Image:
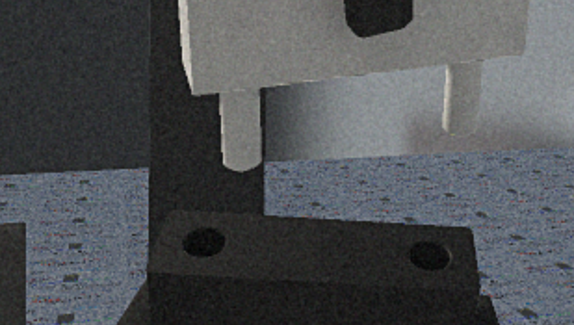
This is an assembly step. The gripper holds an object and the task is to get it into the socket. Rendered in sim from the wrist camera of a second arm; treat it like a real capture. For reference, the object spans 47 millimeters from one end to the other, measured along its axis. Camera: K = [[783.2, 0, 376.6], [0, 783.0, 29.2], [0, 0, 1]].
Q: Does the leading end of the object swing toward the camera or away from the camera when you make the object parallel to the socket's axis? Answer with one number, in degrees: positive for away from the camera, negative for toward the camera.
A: +3
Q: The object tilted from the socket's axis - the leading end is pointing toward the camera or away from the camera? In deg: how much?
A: Toward, 3°
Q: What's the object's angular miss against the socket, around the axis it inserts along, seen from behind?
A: 21 degrees counterclockwise
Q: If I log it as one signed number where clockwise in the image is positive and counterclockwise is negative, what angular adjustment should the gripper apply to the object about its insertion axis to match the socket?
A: 21°
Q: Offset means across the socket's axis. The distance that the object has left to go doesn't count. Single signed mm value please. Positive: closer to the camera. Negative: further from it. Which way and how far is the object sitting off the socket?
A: -5.6
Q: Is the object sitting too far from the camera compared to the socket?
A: Yes
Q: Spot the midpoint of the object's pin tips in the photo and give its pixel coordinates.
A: (356, 145)
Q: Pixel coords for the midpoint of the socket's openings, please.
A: (317, 248)
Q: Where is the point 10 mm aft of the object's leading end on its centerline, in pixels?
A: (357, 92)
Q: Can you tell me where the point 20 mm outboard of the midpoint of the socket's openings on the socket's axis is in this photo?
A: (320, 149)
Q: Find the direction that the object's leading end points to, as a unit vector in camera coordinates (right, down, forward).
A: [-0.03, 0.93, 0.36]
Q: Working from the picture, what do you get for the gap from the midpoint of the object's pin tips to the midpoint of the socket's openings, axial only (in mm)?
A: 17.3 mm
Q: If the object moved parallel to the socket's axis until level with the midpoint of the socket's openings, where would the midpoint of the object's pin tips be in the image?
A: (351, 228)
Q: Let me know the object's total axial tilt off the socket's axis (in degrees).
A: 4°
